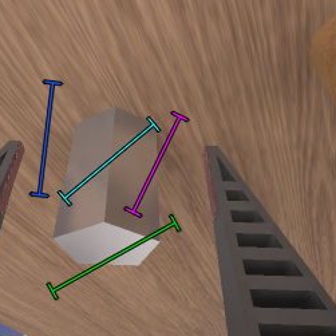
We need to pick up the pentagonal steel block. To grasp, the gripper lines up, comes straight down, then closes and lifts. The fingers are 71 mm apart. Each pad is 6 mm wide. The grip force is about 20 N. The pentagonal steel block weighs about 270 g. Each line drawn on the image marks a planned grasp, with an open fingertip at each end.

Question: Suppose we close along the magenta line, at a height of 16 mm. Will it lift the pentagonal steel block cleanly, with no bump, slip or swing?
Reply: Yes.
